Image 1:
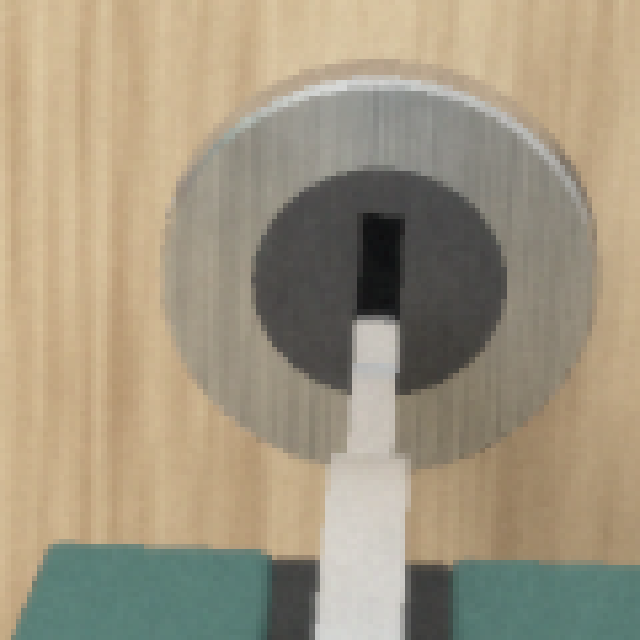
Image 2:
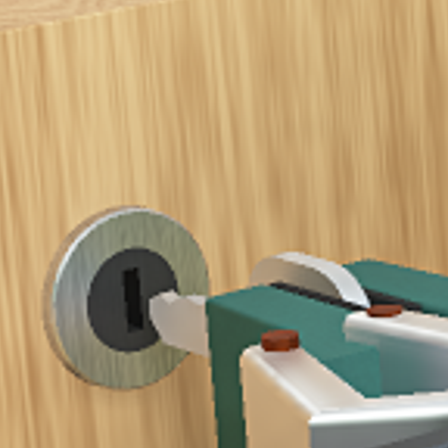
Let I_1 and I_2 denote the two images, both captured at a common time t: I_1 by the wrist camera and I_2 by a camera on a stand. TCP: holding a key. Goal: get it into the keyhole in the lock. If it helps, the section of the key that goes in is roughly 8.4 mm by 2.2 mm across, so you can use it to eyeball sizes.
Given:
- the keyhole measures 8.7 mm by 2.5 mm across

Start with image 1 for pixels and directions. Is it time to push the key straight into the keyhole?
Yes. It's lined up and straight, so push it straight in.
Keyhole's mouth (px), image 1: (379,283)
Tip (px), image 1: (376,338)
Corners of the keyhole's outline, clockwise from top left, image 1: (360,213), (405,215), (397,353), (353,351)
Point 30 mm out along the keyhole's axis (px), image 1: (363,609)
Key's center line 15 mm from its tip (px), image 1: (367,496)
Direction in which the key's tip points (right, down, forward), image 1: [-0.01, -0.28, 0.96]
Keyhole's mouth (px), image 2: (132,300)
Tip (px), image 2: (156,307)
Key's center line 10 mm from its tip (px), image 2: (196,319)
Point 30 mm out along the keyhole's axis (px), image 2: (253,337)
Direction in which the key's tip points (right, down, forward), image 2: [-0.61, -0.16, 0.77]
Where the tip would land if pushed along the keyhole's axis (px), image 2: (132,300)
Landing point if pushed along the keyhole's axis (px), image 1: (378,283)
